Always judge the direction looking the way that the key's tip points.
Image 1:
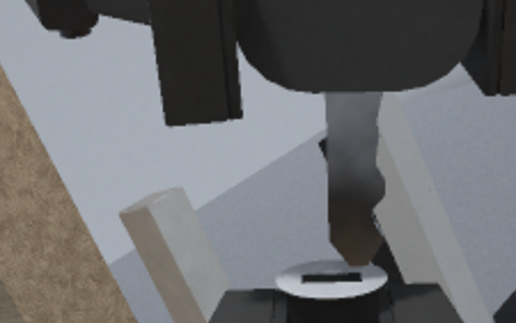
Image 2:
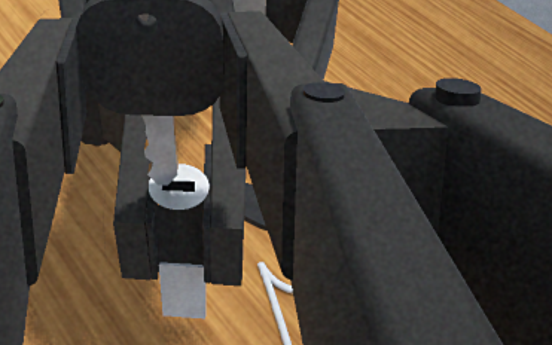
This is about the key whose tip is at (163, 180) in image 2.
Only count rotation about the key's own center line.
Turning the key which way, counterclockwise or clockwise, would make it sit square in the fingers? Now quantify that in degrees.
counterclockwise, 8 degrees
